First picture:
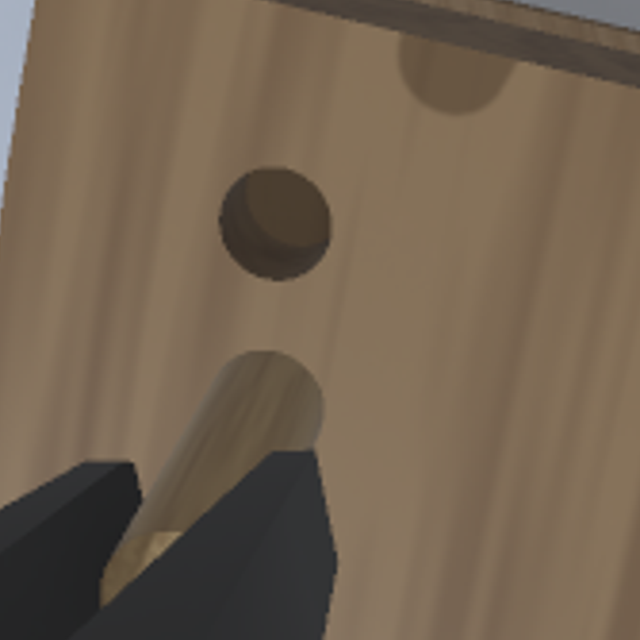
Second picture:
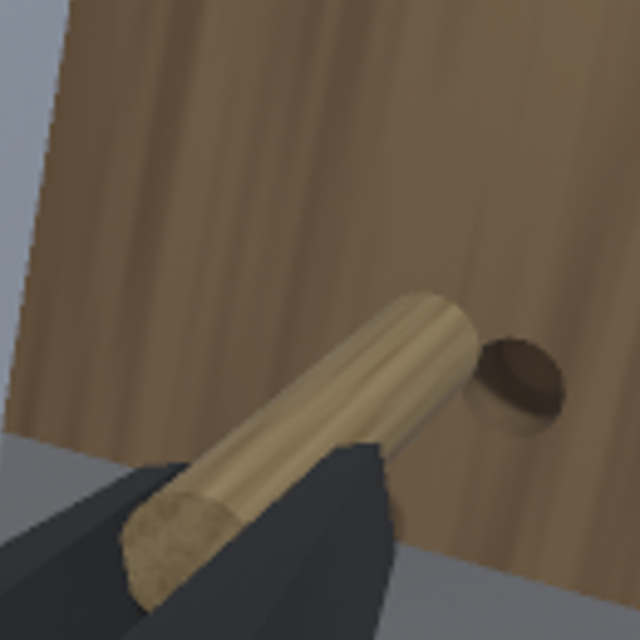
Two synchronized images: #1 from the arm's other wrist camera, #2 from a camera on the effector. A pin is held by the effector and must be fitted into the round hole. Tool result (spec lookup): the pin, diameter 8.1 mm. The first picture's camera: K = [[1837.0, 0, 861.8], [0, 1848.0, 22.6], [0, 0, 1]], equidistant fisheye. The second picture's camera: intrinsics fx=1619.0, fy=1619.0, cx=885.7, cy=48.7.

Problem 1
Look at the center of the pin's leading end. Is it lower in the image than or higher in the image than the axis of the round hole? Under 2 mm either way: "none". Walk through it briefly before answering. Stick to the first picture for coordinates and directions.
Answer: Tip at [266, 406], round hole at [275, 224]
Gap along the axis ≈ 15.1 mm
Pushed straight in, it lands at [302, 341]
Its miss has a component of 117.4 px down in the image
Scale that way ≈ 12.78 px/mm
Offset = 117.4 / 12.78 = 9.2 mm
Answer: lower
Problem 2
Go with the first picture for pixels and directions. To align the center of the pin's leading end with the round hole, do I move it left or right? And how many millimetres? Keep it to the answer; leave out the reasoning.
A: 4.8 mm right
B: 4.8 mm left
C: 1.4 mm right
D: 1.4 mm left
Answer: D
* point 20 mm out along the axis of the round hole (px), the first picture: [221, 297]
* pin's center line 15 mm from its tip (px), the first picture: [230, 483]
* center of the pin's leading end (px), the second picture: [426, 345]
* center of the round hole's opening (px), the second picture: [513, 388]
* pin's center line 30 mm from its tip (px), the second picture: [215, 539]
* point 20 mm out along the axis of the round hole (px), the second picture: [426, 492]
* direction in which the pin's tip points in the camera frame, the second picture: [0.11, -0.18, 0.98]
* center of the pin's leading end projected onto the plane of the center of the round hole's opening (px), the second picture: [492, 282]
